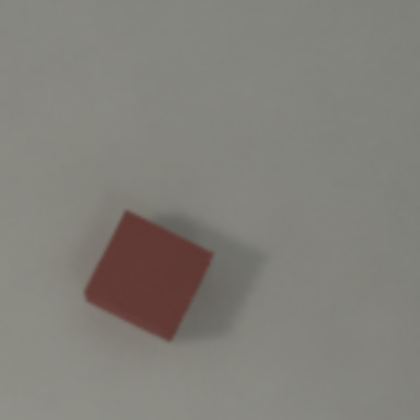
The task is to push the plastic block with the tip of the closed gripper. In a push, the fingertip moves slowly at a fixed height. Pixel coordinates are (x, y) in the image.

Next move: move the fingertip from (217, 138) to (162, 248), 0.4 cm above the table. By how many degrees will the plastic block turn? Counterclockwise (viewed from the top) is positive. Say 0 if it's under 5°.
0
